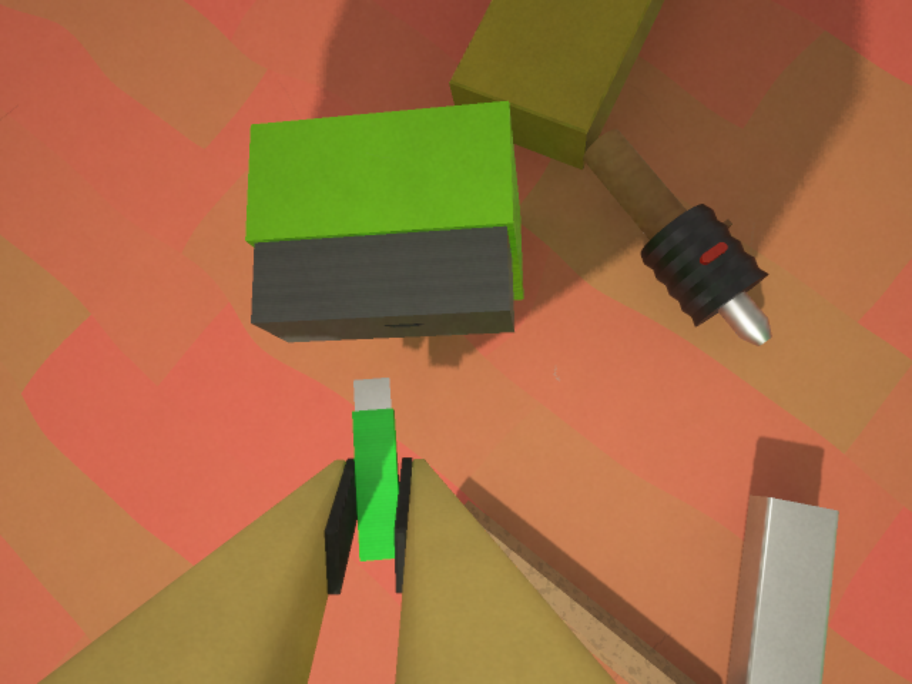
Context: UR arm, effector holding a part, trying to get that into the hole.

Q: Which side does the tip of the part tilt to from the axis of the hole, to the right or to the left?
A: left
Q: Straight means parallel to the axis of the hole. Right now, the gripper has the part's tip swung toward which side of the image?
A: Left
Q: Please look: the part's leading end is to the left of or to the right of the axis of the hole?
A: left
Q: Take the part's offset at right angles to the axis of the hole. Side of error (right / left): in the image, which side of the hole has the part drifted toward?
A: Left
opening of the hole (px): (404, 325)
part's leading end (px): (371, 379)
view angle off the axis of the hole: 77°
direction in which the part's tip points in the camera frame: [-0.08, -0.97, 0.21]
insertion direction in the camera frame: [-0.02, -0.98, 0.20]
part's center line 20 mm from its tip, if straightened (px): (371, 482)
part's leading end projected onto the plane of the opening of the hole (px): (372, 327)
